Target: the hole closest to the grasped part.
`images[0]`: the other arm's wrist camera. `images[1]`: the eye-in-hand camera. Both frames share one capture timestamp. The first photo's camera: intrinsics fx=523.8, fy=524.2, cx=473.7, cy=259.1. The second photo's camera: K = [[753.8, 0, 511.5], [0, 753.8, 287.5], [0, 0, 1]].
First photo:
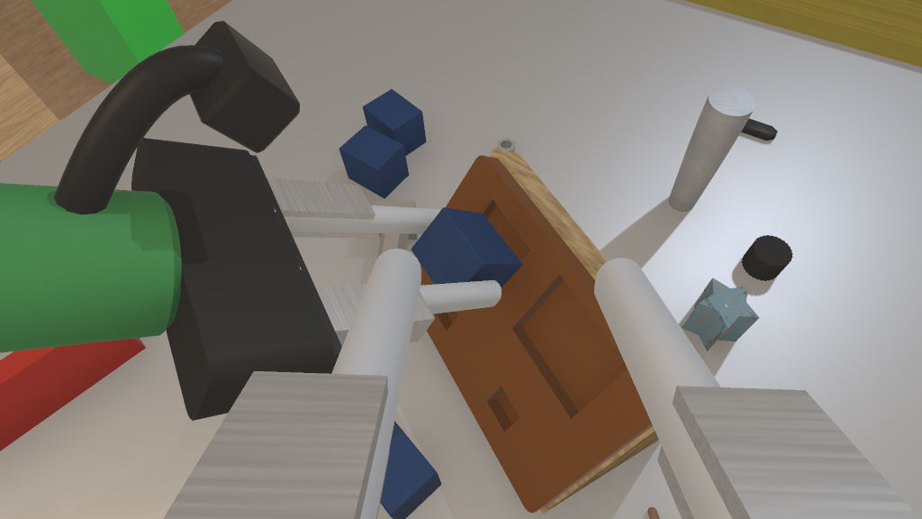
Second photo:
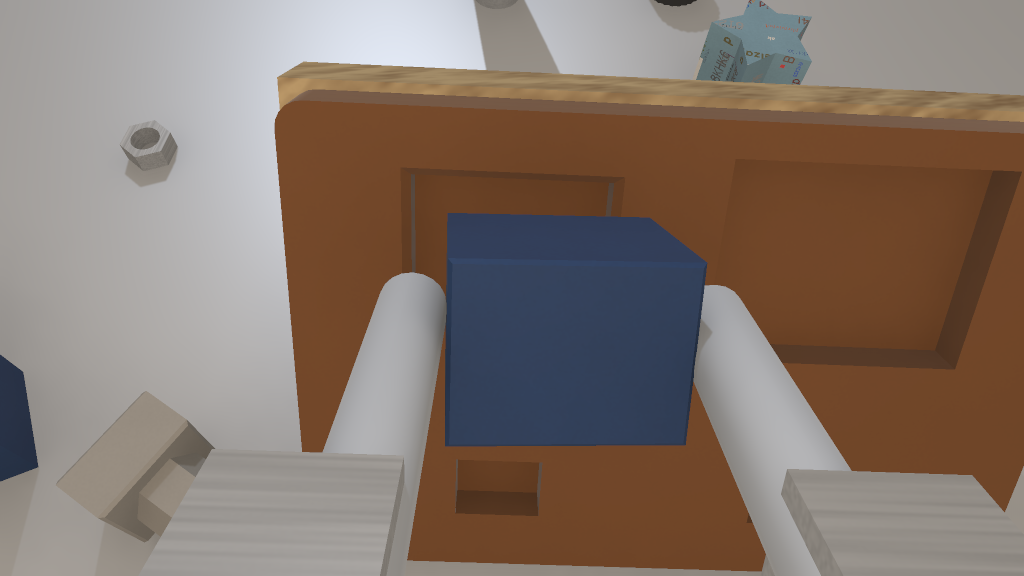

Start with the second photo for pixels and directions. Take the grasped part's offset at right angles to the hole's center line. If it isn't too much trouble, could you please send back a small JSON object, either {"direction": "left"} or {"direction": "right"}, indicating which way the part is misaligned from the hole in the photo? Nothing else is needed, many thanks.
{"direction": "right"}

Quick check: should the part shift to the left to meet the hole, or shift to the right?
It should shift to the left.

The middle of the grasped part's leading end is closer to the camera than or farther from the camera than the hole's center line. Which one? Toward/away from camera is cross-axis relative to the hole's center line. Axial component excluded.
Farther

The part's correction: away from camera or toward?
Toward the camera.

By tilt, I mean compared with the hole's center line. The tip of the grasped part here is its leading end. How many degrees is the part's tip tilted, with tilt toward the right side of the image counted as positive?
-5°

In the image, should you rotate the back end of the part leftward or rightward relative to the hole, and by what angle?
Leftward, 5°

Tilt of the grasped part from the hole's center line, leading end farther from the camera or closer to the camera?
Farther

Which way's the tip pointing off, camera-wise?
Away from the camera.

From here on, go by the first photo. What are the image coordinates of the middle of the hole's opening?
(493, 244)

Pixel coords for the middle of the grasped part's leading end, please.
(486, 257)

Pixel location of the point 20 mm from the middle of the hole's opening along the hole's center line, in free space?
(471, 244)

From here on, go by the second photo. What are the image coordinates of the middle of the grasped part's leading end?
(545, 290)

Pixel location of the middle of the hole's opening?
(509, 256)

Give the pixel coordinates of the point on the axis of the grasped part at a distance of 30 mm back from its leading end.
(565, 339)

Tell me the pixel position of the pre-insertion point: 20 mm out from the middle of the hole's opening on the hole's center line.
(509, 294)

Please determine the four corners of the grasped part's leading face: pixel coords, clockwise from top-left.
(450, 215), (645, 220), (632, 360), (448, 359)

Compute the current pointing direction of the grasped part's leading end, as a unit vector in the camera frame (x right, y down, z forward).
[-0.08, -0.29, 0.95]

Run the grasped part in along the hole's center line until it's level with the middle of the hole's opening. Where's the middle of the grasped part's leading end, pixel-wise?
(543, 272)

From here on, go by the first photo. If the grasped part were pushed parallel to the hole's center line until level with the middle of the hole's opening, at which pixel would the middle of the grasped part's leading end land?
(497, 257)
